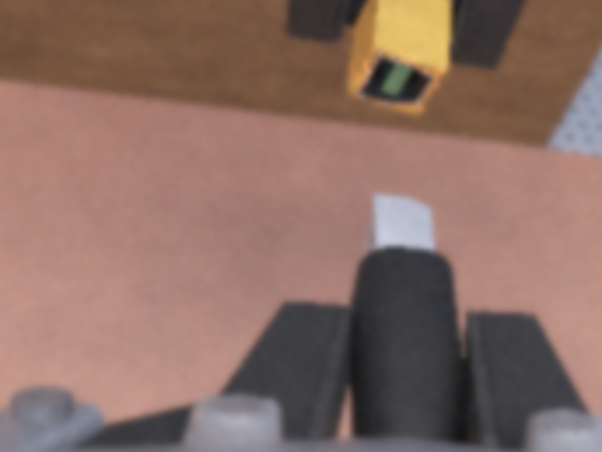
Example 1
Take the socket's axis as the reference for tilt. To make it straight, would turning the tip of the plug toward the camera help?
Yes
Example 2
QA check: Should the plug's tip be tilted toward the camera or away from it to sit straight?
The tip should be tilted 16.7° toward the camera.
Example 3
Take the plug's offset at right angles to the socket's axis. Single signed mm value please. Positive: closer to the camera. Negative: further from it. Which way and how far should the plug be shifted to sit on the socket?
2.8
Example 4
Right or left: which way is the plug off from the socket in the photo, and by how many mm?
Right, 1.4 mm
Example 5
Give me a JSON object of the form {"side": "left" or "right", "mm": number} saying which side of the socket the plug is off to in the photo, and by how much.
{"side": "right", "mm": 1.4}
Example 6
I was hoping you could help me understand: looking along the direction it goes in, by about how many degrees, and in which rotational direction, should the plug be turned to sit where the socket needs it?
10.0° clockwise
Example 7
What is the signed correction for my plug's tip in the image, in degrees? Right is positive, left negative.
4.3°
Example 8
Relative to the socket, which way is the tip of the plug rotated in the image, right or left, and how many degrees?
Left, 4.3 degrees
